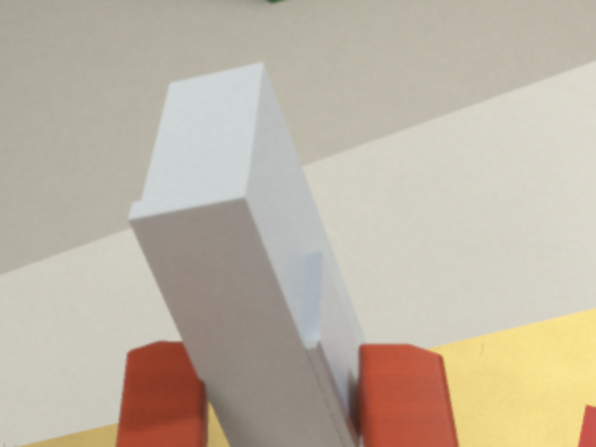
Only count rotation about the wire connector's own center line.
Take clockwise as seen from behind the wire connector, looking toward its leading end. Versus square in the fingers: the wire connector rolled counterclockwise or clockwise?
counterclockwise
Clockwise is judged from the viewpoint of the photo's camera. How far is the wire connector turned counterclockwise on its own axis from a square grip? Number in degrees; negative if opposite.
16.9
